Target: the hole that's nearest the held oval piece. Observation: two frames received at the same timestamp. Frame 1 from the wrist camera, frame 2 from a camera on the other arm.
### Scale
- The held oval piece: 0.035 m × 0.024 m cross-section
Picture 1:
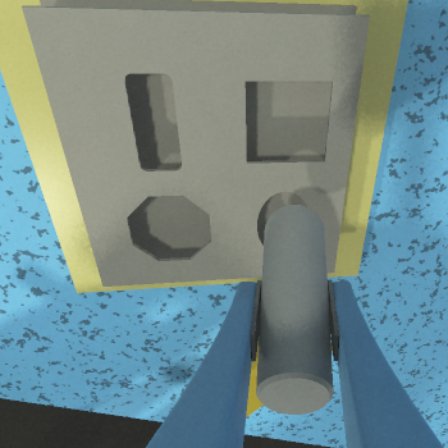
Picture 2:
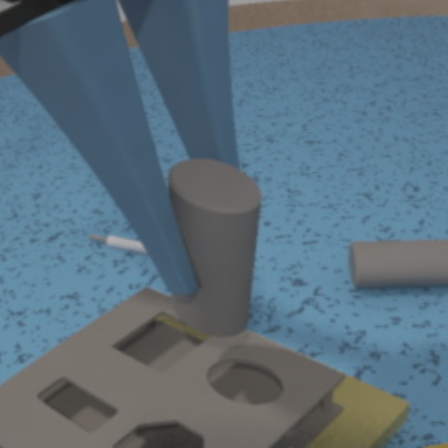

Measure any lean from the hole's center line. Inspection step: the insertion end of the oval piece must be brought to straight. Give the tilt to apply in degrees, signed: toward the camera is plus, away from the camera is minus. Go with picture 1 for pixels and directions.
-13°
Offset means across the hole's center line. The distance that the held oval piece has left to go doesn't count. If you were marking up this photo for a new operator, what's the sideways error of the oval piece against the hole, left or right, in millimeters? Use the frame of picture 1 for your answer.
Right, 4 mm
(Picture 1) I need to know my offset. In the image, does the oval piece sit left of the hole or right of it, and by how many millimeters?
Right of it, 4 mm
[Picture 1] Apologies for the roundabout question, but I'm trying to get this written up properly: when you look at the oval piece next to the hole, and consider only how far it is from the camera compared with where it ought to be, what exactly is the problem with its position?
It's too close to the camera
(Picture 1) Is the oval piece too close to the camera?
Yes.
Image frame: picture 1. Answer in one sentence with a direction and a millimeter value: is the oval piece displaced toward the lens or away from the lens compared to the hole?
It is displaced 16 mm toward the lens.
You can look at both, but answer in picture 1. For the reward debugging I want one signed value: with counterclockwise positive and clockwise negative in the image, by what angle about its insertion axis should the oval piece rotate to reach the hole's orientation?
-4°
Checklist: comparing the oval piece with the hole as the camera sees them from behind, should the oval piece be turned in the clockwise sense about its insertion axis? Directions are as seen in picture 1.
Yes
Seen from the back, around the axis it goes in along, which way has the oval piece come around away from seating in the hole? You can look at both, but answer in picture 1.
Counterclockwise
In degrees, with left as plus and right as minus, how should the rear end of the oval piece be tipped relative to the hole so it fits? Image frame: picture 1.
-11°
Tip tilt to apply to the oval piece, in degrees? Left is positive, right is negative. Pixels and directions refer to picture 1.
+11°
